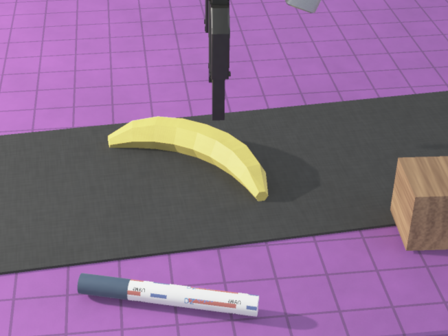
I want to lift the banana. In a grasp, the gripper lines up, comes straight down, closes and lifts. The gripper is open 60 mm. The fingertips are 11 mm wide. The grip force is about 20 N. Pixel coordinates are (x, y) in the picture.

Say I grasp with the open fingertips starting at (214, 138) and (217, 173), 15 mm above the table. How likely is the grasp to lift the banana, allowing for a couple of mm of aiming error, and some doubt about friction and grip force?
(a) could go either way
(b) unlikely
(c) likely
b
